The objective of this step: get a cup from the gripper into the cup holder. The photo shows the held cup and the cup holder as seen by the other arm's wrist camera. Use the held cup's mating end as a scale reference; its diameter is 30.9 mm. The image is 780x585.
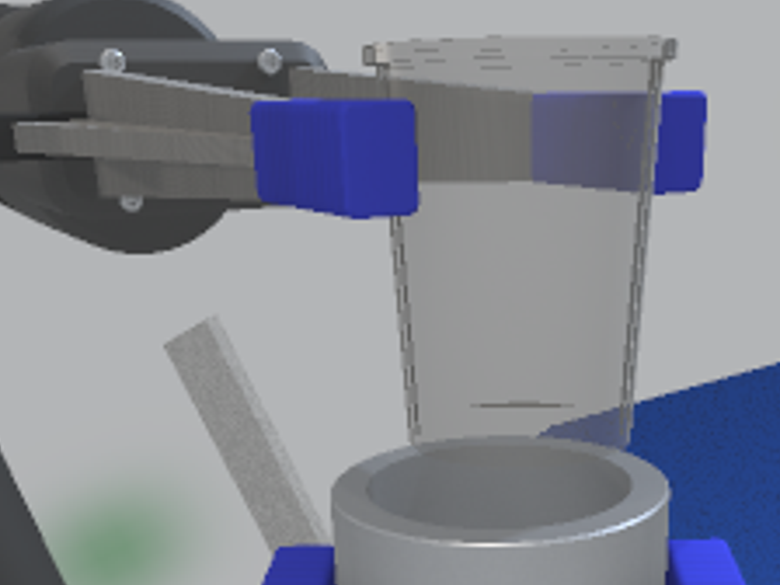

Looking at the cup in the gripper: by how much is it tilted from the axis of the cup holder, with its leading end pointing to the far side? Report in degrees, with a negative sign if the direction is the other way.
0

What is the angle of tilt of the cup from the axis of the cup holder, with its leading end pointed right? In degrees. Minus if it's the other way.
0

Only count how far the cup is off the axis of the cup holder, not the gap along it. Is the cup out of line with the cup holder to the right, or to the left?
right

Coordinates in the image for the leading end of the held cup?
(519, 435)

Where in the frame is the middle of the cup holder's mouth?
(498, 482)

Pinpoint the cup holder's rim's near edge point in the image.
(498, 529)

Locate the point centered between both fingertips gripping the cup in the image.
(542, 151)

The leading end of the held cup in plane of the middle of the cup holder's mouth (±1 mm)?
No

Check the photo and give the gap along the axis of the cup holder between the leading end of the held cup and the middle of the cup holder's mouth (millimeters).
7 mm

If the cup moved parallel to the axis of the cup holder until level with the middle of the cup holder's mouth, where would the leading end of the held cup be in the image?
(519, 483)

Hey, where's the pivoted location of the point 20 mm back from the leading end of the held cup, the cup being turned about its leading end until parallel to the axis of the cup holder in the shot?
(517, 289)

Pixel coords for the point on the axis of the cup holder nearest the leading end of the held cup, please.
(498, 434)
